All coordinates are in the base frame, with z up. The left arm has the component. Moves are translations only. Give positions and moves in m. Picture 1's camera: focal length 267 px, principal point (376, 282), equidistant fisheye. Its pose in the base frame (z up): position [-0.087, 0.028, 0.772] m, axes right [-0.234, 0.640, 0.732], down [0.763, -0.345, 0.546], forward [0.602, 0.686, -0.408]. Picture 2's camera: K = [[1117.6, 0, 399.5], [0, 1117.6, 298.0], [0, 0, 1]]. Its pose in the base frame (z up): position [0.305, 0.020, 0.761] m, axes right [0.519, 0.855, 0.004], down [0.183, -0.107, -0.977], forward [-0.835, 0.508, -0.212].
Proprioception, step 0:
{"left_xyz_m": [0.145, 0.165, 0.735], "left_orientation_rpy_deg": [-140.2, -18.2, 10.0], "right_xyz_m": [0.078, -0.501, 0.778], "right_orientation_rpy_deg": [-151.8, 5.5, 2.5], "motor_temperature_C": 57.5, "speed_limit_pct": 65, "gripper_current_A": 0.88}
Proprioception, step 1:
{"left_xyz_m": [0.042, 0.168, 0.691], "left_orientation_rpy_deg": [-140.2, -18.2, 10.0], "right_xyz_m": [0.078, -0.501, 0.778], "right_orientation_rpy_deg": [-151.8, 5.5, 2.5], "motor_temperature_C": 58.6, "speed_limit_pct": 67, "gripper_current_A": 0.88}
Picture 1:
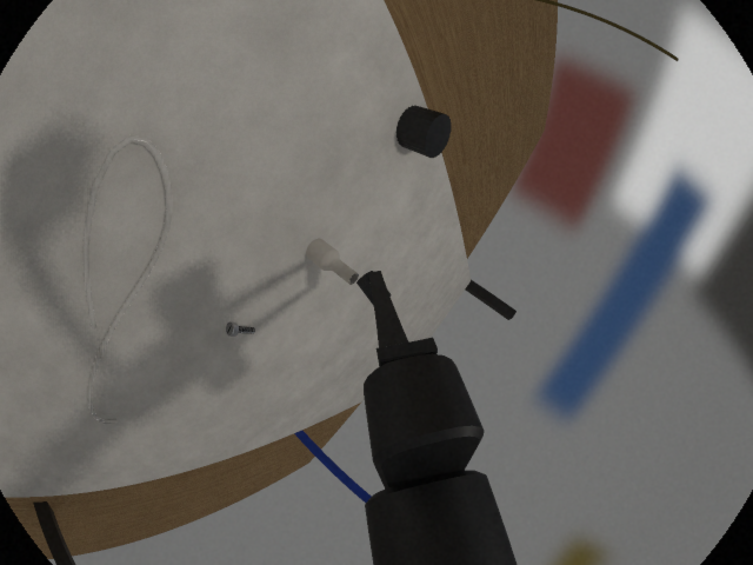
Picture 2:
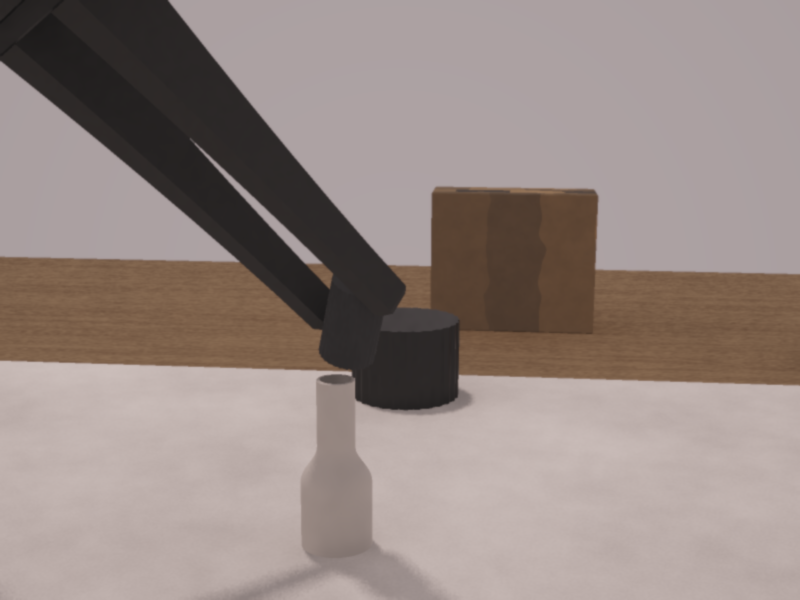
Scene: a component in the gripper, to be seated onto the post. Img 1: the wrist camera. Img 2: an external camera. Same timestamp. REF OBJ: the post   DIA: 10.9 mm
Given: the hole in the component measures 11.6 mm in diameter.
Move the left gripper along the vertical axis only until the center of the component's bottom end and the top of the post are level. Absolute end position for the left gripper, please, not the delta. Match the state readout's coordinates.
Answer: [0.042, 0.168, 0.685]

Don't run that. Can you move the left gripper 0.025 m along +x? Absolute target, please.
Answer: [0.067, 0.168, 0.691]
